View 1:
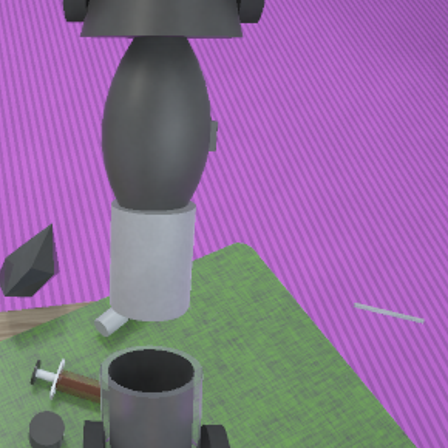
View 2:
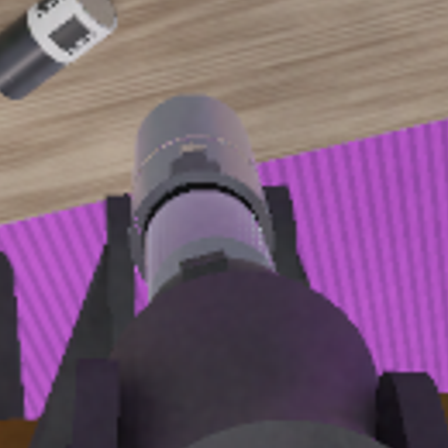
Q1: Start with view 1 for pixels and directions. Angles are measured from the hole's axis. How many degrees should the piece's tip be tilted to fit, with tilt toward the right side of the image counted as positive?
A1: 2°
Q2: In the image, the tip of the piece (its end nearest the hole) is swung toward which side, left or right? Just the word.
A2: left
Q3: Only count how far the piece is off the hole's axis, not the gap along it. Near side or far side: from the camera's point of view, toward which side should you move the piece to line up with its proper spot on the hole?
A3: Near side
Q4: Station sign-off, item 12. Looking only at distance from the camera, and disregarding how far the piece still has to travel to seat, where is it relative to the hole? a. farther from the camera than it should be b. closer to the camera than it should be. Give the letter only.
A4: a
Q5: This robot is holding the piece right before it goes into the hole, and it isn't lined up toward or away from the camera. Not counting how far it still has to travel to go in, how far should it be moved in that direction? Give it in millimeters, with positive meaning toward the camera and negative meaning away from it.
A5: +3 mm
